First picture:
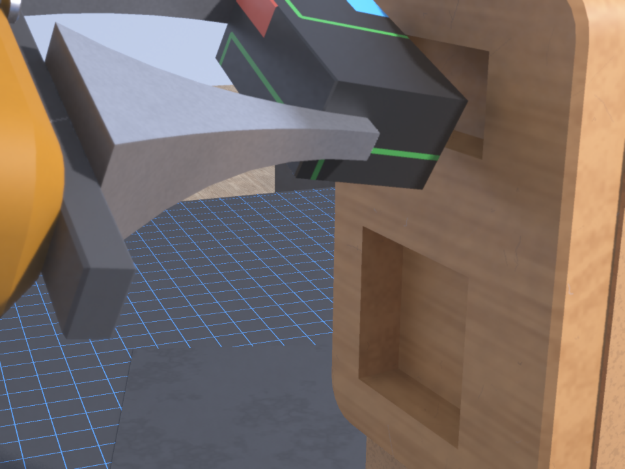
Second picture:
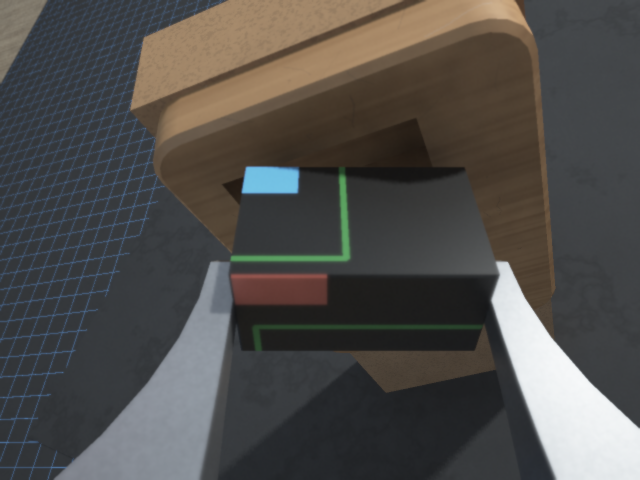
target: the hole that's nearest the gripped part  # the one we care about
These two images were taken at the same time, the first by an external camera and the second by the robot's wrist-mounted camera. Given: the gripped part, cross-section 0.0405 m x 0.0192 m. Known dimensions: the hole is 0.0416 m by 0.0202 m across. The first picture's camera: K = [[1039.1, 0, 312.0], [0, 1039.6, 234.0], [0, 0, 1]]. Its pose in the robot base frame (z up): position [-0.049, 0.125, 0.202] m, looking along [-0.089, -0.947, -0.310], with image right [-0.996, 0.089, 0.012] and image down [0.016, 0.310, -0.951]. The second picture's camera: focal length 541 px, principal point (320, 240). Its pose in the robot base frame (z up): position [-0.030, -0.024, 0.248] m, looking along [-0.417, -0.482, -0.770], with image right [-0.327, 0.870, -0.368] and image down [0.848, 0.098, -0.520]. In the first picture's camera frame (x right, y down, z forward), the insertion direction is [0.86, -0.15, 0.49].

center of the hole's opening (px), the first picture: (418, 88)
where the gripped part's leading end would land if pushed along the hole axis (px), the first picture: (431, 84)
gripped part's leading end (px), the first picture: (395, 88)
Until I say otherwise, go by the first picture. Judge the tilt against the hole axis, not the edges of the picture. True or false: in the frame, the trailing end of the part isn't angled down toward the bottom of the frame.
True
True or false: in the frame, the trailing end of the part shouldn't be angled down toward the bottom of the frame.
False
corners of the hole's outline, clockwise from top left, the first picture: (363, 26), (489, 51), (482, 159), (361, 119)
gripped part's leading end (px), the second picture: (353, 205)
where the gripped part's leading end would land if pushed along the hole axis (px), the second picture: (348, 172)
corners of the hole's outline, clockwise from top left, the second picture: (221, 184), (416, 117), (437, 182), (265, 235)
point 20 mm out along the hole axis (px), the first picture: (333, 96)
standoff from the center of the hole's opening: 8.8 mm
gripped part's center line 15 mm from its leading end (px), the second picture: (356, 259)
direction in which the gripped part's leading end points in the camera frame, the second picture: [0.00, -0.69, 0.73]
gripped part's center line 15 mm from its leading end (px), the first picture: (330, 77)
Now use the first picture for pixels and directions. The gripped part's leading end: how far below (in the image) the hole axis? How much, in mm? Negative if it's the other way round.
-0.6
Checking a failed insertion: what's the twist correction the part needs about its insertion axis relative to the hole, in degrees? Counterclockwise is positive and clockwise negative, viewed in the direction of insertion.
22°
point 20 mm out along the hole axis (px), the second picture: (341, 261)
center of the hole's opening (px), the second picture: (332, 183)
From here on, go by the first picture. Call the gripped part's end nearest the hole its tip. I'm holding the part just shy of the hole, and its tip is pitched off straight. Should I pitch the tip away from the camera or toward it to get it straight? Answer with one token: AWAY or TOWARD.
TOWARD
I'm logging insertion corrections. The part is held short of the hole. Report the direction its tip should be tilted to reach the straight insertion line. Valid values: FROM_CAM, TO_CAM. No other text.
TO_CAM
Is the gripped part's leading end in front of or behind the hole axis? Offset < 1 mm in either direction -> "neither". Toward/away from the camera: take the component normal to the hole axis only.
in front
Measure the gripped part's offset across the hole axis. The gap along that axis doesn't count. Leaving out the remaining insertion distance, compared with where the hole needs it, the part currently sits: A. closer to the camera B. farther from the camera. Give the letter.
A
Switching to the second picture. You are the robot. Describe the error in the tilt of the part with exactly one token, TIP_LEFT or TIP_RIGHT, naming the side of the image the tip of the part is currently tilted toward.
TIP_RIGHT
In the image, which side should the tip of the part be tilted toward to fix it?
Left
